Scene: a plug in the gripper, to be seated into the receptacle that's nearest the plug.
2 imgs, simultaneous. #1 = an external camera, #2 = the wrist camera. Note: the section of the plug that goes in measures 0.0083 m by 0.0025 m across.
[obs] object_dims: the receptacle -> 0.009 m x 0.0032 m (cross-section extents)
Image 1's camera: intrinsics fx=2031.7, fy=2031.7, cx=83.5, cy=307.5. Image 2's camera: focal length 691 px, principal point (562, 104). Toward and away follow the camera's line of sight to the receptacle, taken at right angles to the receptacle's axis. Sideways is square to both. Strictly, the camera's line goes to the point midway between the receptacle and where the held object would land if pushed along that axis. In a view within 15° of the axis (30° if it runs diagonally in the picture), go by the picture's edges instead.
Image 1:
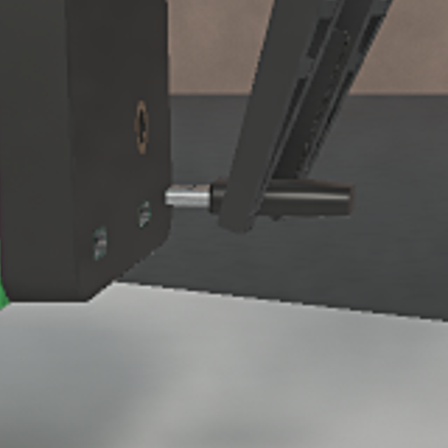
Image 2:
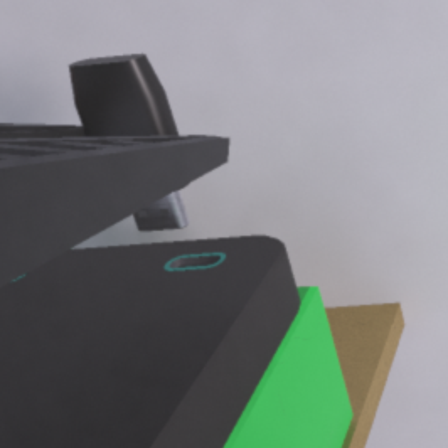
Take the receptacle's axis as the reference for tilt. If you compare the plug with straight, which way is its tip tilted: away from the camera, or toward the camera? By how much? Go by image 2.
Toward the camera, 2 degrees
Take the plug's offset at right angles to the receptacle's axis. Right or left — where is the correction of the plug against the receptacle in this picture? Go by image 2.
Right
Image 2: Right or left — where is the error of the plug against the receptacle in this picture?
Left
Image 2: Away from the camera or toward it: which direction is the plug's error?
Toward the camera.
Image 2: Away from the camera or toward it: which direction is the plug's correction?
Away from the camera.
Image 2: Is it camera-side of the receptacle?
Yes.
